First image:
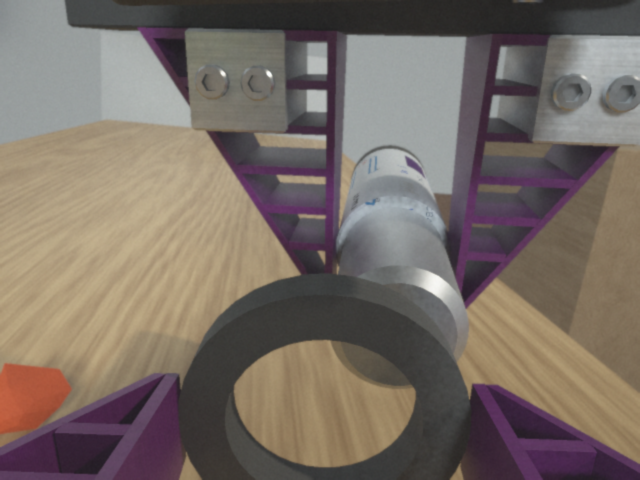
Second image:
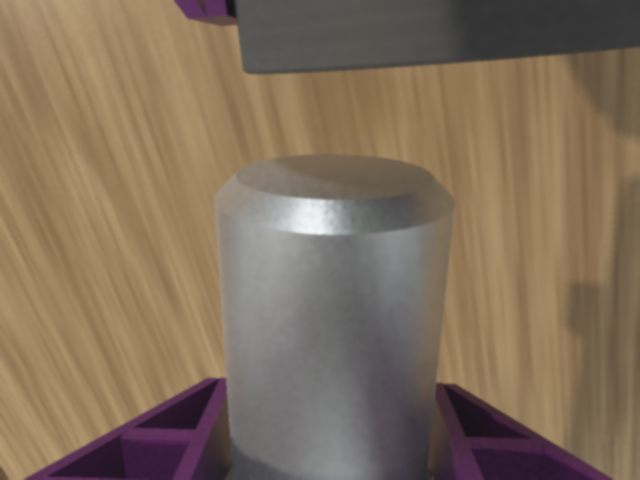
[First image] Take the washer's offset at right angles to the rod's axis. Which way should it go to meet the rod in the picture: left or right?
Right
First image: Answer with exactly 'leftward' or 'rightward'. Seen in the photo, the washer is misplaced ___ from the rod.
leftward
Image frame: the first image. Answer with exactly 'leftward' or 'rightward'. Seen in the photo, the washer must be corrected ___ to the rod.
rightward
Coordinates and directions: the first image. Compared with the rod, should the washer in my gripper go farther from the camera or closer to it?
It should go closer to the camera.
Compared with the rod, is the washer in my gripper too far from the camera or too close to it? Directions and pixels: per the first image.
It's too far from the camera.
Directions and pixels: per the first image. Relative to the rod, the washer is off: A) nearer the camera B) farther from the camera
B
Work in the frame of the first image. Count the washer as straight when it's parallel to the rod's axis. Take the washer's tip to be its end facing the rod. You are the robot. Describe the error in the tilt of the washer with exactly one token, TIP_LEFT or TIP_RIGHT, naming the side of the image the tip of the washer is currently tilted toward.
TIP_LEFT
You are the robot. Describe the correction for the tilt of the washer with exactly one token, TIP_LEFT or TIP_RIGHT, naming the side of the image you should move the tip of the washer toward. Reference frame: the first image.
TIP_RIGHT
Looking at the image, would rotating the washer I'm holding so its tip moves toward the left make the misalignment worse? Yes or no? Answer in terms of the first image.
Yes
